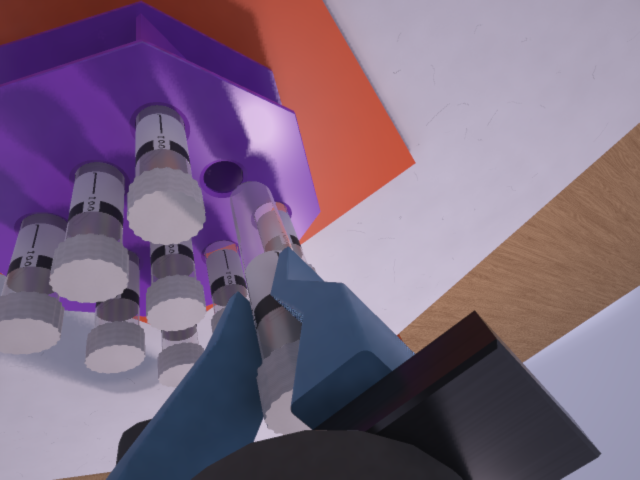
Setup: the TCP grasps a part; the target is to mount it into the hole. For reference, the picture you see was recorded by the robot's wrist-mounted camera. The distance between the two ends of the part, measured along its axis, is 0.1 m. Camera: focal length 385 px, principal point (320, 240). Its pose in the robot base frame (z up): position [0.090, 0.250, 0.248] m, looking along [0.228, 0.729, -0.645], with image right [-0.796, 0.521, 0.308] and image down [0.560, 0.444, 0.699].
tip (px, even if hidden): (251, 199)
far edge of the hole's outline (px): (228, 194)
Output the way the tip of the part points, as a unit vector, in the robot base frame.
[0.07, 0.15, -0.99]
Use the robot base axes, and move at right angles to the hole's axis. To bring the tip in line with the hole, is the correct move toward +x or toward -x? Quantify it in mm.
+x, 9.7 mm
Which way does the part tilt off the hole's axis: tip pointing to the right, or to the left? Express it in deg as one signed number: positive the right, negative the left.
1
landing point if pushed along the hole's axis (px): (241, 169)
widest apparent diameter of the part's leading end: 38 px
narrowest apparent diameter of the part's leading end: 33 px
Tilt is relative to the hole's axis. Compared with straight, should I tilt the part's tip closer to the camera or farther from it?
Closer to the camera.
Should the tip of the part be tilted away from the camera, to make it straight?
No
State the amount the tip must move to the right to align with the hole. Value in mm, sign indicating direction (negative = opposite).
-9.2
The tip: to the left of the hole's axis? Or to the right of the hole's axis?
right
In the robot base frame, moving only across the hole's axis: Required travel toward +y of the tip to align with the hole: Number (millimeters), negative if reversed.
-1.7
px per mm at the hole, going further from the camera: 1.7
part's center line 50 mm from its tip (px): (272, 272)
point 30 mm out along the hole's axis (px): (234, 221)
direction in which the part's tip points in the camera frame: [-0.28, -0.58, 0.76]
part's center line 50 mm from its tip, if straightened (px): (278, 288)
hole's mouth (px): (224, 179)
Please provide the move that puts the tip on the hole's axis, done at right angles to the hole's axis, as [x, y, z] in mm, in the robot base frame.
[9.7, -1.7, 0.0]
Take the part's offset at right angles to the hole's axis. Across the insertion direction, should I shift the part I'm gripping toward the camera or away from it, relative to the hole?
I should shift it away from the camera.
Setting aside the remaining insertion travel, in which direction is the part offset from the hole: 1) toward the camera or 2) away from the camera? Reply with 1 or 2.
1
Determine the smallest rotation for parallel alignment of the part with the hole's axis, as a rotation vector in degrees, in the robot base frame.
[-9, 4, 0]
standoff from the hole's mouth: 22.6 mm
